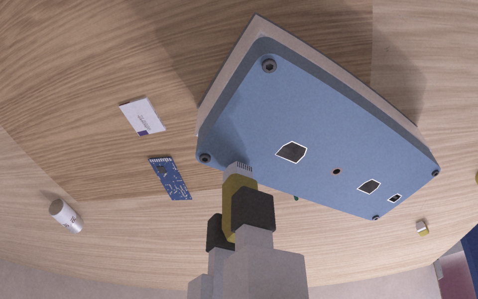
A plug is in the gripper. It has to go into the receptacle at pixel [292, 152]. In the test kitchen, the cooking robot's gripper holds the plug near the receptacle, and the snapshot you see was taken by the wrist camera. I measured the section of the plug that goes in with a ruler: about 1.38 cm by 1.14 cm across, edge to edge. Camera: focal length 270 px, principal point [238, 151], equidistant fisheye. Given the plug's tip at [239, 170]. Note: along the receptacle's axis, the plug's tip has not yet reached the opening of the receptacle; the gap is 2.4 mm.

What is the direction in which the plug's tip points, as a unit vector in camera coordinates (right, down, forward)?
[-0.03, -0.69, 0.73]
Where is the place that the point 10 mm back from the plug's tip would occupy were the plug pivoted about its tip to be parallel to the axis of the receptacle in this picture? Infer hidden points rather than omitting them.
[239, 184]
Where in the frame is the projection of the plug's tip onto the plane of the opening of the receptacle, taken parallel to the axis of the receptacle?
[238, 166]
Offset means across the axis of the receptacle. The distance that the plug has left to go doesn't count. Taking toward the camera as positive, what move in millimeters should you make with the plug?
7 mm
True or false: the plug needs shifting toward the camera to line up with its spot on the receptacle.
True
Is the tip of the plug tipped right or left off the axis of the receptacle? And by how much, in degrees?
Left, 1.2°
